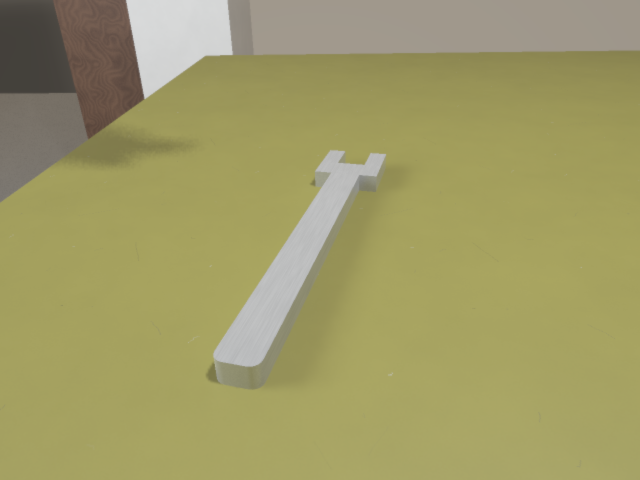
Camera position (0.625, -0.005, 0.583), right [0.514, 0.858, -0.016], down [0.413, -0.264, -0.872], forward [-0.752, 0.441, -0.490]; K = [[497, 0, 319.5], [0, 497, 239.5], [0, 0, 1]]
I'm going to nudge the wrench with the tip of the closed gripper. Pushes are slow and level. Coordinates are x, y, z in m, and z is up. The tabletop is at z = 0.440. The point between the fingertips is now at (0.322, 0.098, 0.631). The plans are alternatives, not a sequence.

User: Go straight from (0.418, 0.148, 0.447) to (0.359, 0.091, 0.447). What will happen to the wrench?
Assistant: It slides, and turns clockwise by about 25° (seen from above).

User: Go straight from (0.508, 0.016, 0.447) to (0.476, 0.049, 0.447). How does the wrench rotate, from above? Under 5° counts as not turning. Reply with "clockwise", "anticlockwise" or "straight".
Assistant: straight

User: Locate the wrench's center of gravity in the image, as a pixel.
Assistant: (322, 221)

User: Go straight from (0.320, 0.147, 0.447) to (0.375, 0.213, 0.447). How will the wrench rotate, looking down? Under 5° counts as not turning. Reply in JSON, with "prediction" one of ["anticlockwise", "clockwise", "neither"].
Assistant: {"prediction": "clockwise"}

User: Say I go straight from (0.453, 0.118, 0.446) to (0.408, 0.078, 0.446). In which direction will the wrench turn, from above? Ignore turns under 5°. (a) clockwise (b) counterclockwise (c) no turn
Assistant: a

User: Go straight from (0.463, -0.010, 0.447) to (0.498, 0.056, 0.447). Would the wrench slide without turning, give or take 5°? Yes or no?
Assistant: No

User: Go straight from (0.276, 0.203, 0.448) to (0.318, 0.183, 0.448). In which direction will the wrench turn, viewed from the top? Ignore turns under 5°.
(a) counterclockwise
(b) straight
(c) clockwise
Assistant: b
